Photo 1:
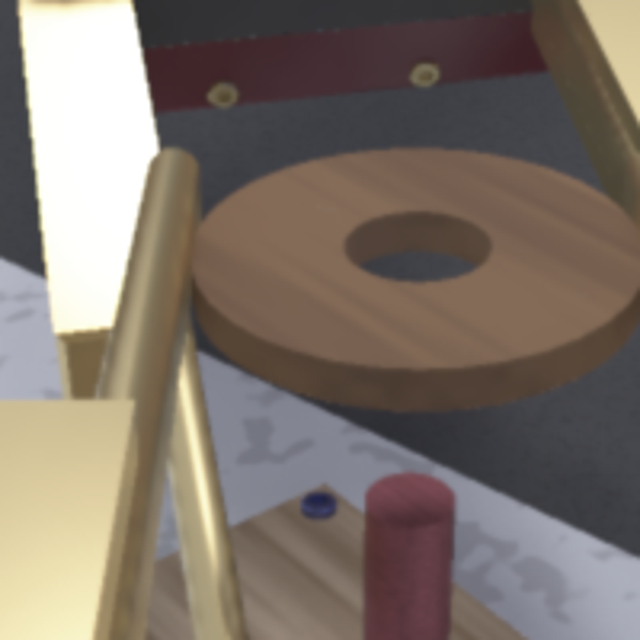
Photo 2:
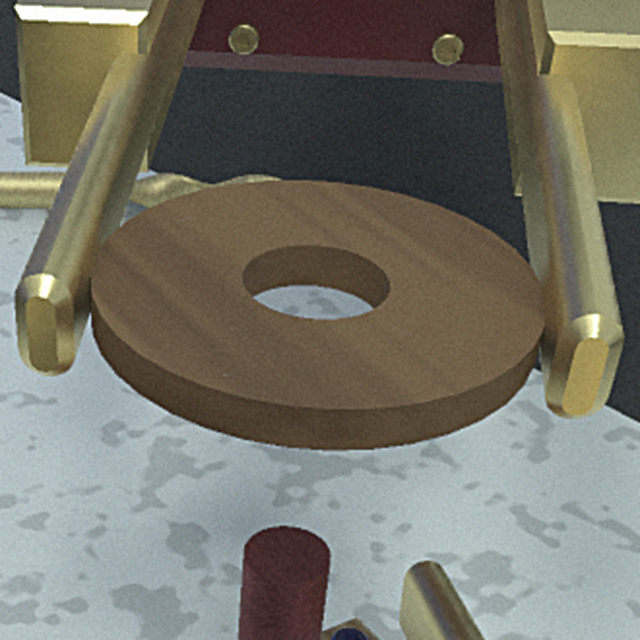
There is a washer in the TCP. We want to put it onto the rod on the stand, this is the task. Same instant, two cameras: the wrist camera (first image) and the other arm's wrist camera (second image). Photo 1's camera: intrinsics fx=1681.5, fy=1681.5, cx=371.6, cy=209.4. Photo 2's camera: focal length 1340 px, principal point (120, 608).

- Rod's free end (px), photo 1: (410, 499)
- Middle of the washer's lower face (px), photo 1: (417, 286)
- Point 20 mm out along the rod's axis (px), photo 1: (415, 332)
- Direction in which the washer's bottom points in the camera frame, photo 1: [0.01, 0.89, 0.46]
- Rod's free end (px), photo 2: (287, 554)
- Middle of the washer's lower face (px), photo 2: (310, 321)
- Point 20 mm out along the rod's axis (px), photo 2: (301, 400)
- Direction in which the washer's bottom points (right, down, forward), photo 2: [-0.01, 0.73, 0.68]
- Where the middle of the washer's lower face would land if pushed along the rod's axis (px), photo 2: (290, 535)
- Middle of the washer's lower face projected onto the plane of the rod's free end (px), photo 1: (410, 518)
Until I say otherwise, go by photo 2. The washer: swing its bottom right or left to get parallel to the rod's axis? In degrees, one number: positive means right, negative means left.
1
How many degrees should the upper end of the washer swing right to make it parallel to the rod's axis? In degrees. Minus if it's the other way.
-1
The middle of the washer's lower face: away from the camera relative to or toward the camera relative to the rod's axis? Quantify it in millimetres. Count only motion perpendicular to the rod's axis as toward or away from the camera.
Away, 3.2 mm
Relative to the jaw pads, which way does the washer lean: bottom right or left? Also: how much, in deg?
Left, 1°
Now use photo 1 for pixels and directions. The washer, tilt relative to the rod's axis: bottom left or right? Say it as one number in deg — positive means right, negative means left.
1
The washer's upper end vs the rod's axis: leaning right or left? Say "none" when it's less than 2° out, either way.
none
